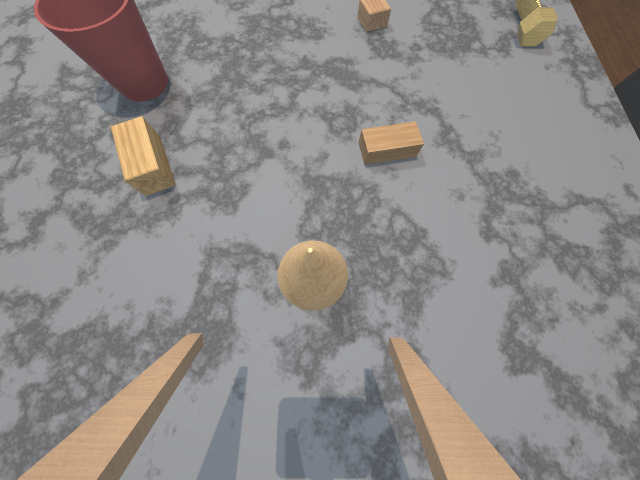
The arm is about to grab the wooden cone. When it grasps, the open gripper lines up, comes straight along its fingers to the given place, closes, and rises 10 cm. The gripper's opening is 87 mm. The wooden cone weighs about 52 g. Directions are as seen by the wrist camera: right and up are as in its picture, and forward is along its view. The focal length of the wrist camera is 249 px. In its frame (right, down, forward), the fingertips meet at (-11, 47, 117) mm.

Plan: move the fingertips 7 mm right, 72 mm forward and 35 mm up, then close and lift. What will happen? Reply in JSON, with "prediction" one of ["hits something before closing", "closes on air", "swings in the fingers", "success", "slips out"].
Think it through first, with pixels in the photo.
Open fingertips: (257, 254) and (372, 256)
Their height above the table: 38 mm
Way in: clear.
The fingers overlap it by 31 mm from their tips.
Width at the pads: 33 mm
Once gripped, the pads press on it about 25° from head-on.
Weight: about 52 g
Center of mass: (312, 269)
The pads can hold that.
Answer: {"prediction": "success"}

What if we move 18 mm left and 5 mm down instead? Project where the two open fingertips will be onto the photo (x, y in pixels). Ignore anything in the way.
(163, 349) and (349, 353)

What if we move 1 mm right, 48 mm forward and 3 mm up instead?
(238, 304) and (370, 307)
